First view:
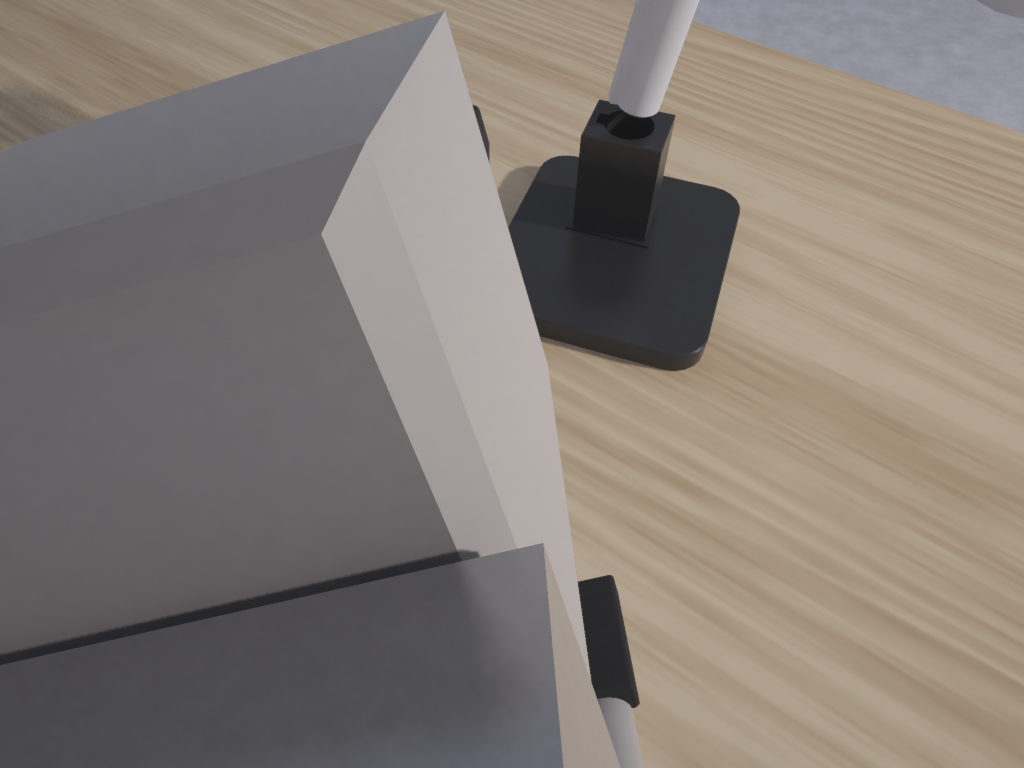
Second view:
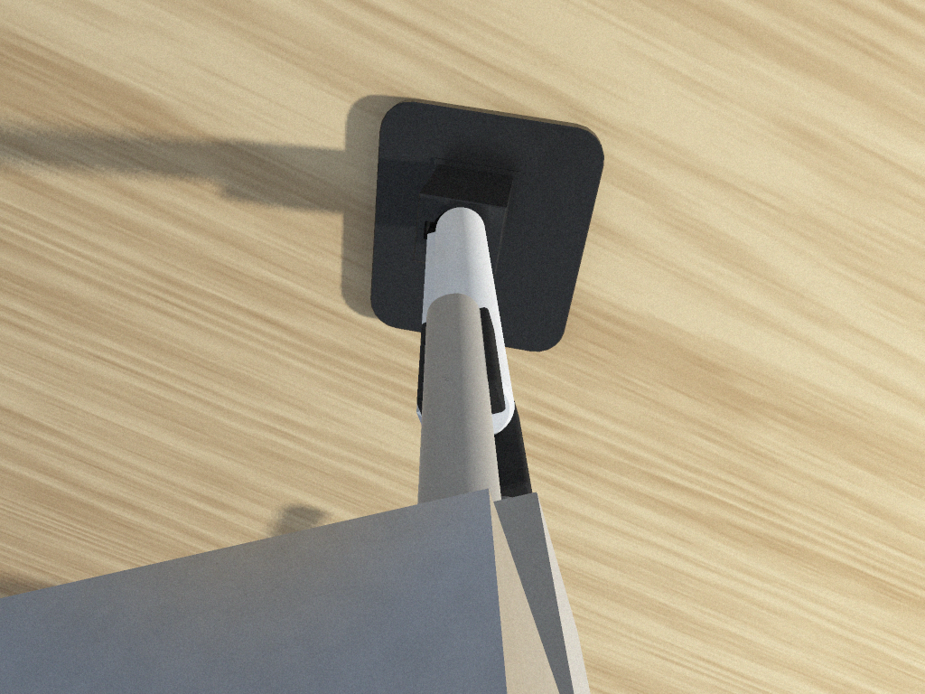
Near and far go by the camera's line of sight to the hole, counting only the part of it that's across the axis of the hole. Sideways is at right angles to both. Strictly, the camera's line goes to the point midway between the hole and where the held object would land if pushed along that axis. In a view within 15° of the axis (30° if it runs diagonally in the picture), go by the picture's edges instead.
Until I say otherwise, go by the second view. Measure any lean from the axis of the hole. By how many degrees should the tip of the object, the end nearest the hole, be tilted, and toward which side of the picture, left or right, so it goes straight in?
9° to the right
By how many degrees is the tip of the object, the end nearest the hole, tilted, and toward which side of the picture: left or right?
9° to the left
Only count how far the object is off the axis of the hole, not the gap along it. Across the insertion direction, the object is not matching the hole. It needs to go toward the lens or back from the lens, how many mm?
Back from the lens, 3.9 mm.
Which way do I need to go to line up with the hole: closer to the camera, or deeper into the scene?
Deeper into the scene.
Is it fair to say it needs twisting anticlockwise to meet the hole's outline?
No
